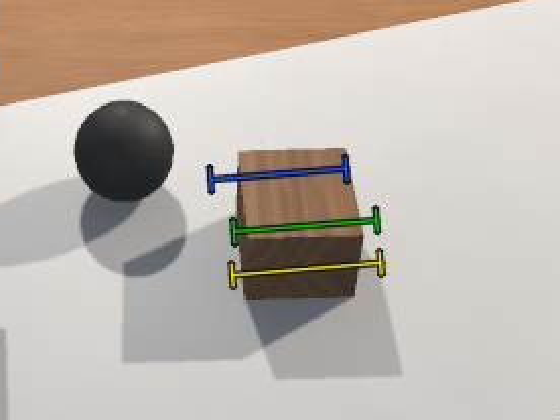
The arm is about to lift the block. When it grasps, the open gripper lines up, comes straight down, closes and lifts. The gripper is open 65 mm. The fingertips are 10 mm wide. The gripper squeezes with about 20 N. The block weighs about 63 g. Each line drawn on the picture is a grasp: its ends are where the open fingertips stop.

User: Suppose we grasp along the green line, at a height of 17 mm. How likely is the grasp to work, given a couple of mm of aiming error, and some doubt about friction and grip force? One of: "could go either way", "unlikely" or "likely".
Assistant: likely
